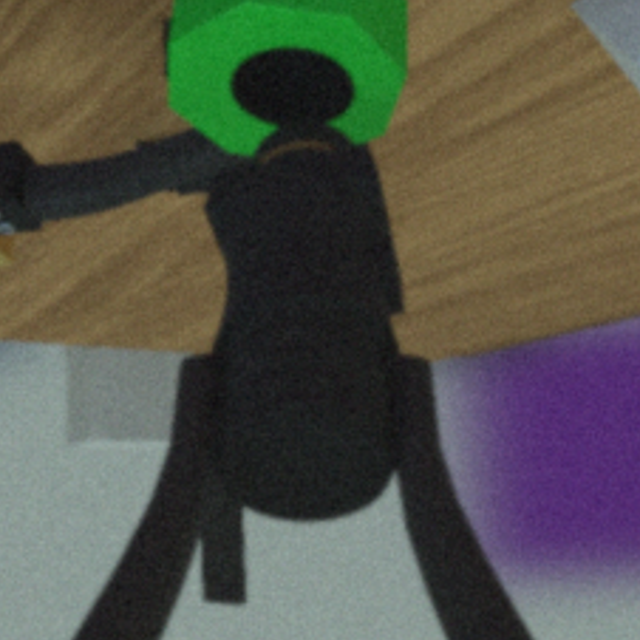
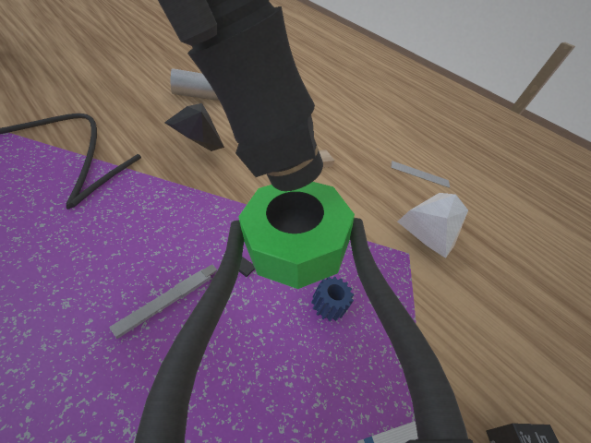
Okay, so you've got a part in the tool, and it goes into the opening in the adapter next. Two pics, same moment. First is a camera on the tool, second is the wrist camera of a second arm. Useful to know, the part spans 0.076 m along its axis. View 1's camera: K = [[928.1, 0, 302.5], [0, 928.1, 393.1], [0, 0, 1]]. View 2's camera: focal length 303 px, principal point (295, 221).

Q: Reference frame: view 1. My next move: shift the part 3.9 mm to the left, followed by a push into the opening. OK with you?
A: No. Tilt the part's back end 21.2° further from the camera, pivoting on its leading end. Then make that move, and push it straight in.
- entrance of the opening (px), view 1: (292, 90)
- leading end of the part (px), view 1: (307, 168)
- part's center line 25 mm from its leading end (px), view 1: (306, 248)
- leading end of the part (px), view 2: (297, 174)
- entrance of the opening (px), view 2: (295, 211)
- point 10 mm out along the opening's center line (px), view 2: (294, 195)
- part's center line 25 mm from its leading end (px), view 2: (273, 118)
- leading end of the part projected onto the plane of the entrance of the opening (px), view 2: (297, 205)
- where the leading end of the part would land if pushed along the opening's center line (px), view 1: (311, 92)
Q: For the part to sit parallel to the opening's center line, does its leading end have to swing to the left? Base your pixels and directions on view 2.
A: yes
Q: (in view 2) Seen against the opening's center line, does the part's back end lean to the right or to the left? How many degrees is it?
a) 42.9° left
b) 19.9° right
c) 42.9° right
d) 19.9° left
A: d
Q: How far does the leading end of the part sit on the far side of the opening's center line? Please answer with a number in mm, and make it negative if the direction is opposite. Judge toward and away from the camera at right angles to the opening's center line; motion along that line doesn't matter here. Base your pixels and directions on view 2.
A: +3.7
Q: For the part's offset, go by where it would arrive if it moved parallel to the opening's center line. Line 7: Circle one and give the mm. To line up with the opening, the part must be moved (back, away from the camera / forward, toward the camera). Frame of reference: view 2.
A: Forward, toward the camera, 3.7 mm
